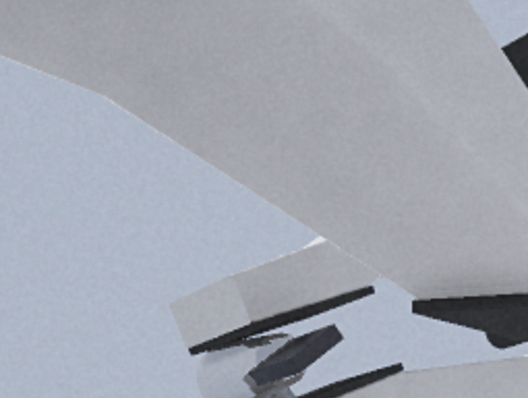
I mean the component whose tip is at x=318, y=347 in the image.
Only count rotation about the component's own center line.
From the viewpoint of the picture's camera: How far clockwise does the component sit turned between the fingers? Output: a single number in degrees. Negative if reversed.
-16

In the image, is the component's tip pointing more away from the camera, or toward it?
Toward

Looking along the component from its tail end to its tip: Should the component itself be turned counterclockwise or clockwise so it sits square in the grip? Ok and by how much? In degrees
Counterclockwise, 16°

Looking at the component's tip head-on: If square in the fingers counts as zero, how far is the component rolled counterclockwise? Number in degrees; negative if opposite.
16
